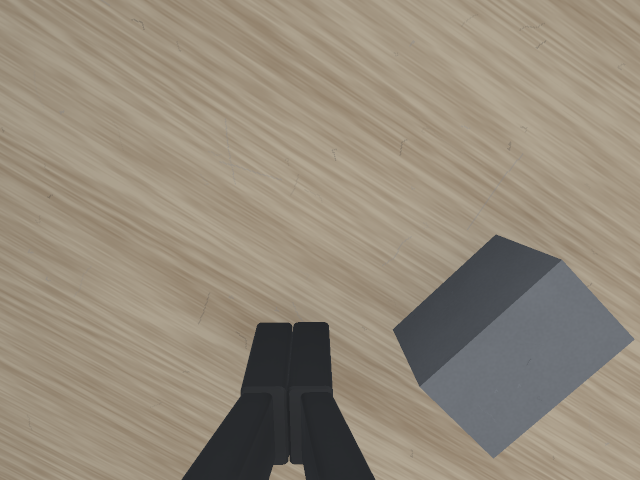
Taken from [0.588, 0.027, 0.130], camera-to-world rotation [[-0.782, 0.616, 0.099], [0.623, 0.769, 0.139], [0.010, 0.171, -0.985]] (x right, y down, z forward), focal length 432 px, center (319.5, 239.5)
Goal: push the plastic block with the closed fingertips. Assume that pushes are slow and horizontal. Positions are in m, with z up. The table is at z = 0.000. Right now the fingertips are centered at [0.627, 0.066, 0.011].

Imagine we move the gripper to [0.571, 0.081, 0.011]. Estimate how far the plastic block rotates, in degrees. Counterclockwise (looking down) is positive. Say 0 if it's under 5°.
-23
